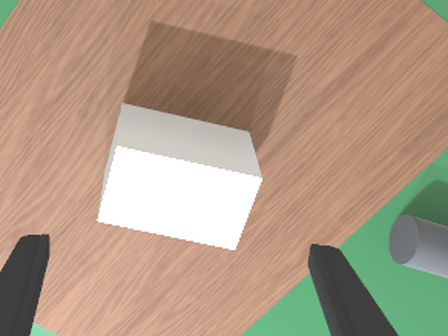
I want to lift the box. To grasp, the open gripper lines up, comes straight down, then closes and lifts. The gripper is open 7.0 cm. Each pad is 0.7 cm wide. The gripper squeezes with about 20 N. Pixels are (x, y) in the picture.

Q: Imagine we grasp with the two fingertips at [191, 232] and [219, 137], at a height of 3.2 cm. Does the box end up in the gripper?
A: Yes
